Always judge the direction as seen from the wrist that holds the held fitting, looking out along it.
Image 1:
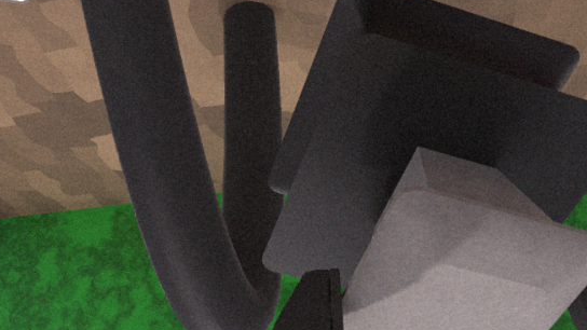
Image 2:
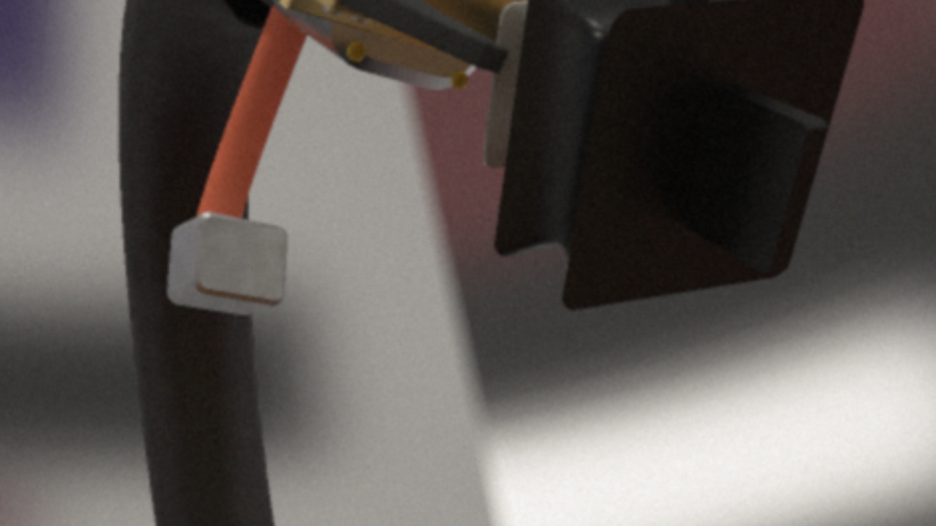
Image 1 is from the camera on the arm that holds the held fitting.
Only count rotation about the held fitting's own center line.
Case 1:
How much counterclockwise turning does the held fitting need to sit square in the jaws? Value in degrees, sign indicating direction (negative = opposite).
18
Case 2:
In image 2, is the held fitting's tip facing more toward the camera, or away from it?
toward
